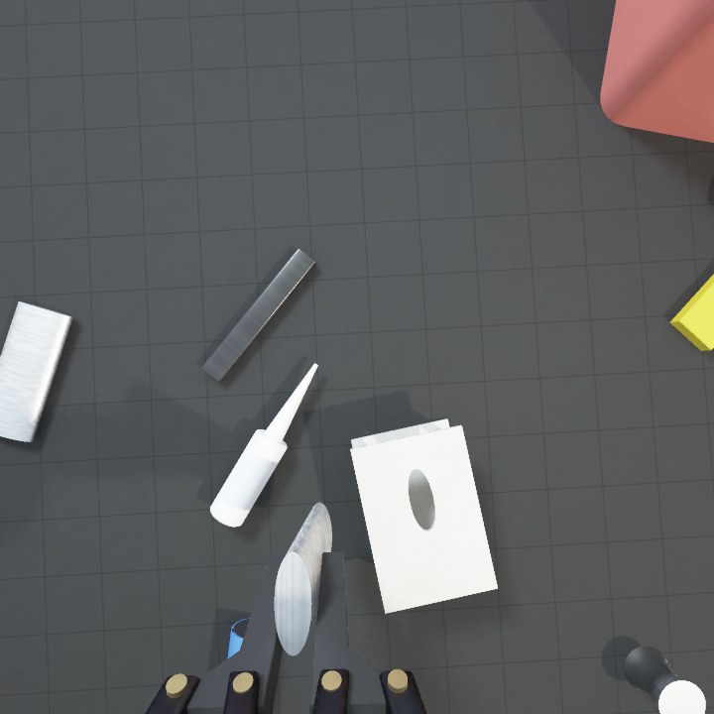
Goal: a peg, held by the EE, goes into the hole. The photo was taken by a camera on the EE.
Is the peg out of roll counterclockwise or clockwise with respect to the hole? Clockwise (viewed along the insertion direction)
Clockwise
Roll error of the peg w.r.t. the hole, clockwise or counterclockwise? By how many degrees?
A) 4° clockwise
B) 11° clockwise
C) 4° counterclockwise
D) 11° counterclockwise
B
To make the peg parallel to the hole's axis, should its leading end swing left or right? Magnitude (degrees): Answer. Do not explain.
2° left
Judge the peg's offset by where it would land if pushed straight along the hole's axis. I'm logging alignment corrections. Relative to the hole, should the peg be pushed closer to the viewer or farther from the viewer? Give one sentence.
It should be pushed closer to the viewer.
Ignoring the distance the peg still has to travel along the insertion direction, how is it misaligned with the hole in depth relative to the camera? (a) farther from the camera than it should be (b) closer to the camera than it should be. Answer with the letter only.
a
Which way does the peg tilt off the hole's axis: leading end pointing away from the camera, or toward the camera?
Away
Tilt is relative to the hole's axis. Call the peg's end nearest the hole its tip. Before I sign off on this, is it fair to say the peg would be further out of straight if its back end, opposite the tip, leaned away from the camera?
No
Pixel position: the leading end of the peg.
(319, 536)
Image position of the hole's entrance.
(421, 500)
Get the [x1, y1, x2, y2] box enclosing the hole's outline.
[408, 469, 435, 531]
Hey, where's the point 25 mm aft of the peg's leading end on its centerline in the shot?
(311, 557)
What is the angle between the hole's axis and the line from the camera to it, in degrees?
17
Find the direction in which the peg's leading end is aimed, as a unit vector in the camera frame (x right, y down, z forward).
[0.03, 0.09, 1.00]
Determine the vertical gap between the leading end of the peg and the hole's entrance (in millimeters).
7
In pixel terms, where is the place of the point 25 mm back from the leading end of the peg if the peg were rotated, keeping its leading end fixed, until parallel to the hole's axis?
(314, 561)
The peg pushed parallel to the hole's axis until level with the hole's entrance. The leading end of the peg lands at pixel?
(321, 529)
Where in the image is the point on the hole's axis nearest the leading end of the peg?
(424, 505)
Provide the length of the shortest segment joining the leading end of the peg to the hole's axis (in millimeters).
43
